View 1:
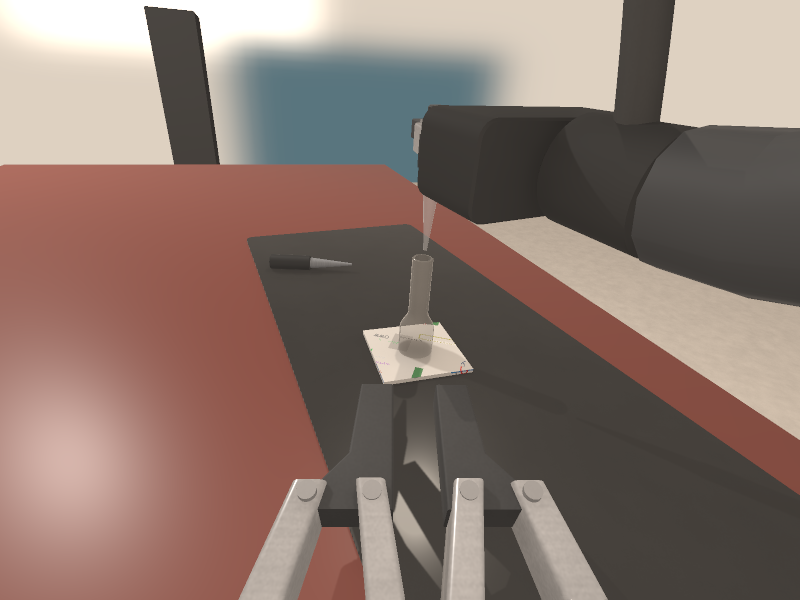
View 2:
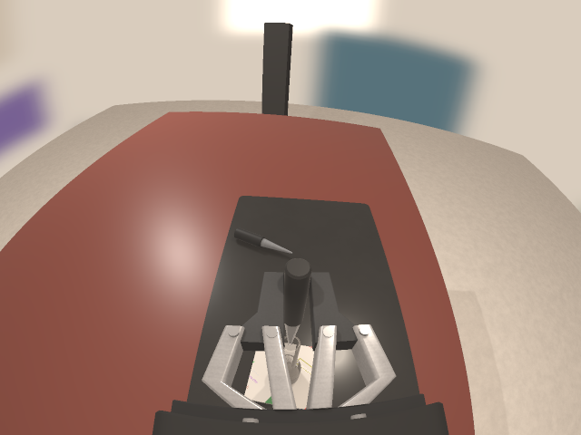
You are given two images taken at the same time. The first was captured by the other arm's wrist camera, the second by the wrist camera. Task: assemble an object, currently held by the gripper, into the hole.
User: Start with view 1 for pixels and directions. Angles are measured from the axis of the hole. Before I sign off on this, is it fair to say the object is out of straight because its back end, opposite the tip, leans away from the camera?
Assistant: No
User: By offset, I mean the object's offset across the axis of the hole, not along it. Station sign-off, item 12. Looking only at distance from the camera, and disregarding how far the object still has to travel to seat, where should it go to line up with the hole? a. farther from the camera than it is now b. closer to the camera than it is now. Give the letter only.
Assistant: a
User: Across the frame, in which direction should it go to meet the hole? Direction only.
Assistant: left
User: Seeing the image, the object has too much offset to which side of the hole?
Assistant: The right
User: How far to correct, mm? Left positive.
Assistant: 1.1 mm
